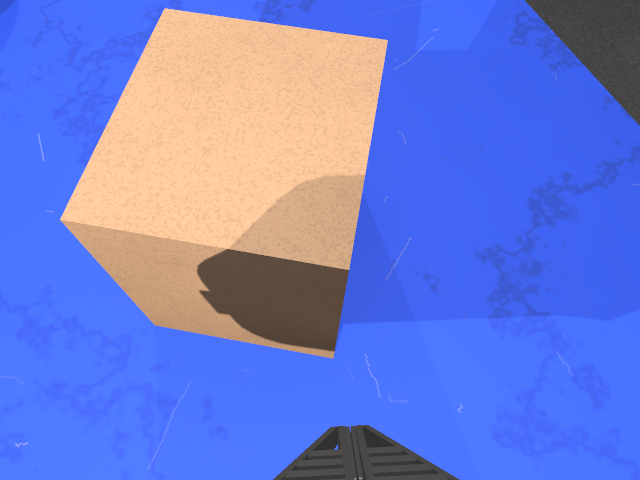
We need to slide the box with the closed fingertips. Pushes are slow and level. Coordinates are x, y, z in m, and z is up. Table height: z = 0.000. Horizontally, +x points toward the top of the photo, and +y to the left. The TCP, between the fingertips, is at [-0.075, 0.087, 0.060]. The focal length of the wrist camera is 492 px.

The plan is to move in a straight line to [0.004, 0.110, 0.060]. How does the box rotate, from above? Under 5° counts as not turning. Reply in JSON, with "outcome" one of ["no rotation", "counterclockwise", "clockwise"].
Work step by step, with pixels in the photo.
The push goes from [349, 434] to [265, 158].
In the photo, it goes mostly up.
The center of mass is at [257, 200]. Projected to the push's height, it's at [250, 165].
The push's line passes right of the center of mass.
Pushing up, right of the center of mass, turns it counterclockwise.
Answer: {"outcome": "counterclockwise"}
